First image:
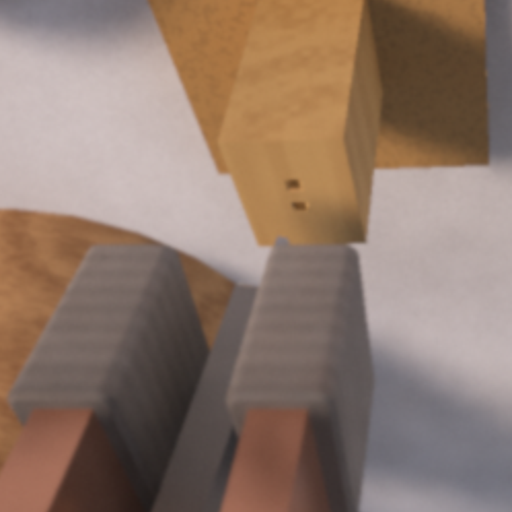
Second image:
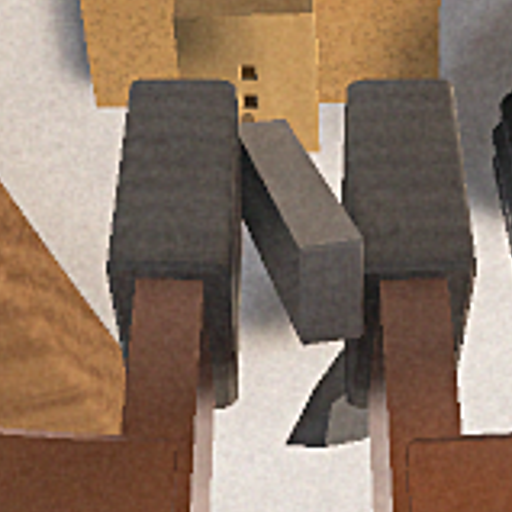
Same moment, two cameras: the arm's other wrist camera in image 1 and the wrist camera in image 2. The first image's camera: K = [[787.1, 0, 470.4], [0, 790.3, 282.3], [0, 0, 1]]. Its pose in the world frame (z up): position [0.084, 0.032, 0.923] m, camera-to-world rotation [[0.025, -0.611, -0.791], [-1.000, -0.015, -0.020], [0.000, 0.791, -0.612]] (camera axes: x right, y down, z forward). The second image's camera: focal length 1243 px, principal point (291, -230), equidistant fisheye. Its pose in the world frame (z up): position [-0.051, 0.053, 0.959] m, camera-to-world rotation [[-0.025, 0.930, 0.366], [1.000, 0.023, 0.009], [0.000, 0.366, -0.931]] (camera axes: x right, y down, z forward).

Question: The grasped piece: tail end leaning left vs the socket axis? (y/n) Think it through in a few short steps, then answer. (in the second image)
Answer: Tip at (246, 136)
30 mm back along its center line: (331, 291)
If it were straight, that would be at (234, 387)
The difference has a component of 90.9 px right
At about 14.25 px/mm, that's 90.9 / 14.25 = 6.4 mm
Its tail end leans asin(6.4 / 30) = 12° that way, so its tip points left
So: no

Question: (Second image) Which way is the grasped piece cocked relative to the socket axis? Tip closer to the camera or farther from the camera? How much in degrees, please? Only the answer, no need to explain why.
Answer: farther, 17°
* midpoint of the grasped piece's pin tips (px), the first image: (287, 246)
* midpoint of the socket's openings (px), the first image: (297, 196)
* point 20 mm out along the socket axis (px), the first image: (269, 347)
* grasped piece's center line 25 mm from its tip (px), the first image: (205, 481)
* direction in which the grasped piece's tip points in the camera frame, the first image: [0.23, -0.91, 0.35]
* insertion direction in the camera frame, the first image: [0.00, -0.79, 0.61]
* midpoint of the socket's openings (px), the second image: (248, 87)
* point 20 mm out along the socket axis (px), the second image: (241, 228)
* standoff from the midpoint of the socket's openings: 7.4 mm
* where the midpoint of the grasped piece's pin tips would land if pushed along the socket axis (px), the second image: (248, 89)
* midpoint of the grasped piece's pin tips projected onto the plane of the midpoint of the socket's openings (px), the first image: (297, 195)
